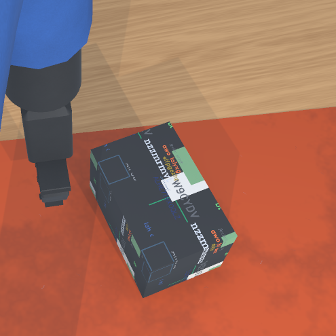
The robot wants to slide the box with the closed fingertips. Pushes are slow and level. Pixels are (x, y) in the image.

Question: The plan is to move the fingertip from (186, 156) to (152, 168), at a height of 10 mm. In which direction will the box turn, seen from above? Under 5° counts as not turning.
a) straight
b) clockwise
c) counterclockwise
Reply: c
